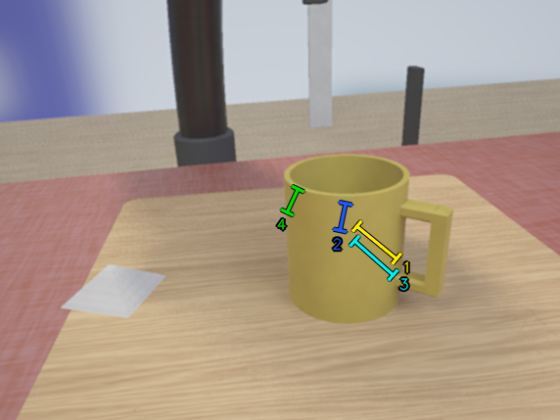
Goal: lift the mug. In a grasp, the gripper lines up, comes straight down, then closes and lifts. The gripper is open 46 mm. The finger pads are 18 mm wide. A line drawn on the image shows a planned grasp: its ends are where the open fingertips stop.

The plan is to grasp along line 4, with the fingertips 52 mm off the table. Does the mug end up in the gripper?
No.
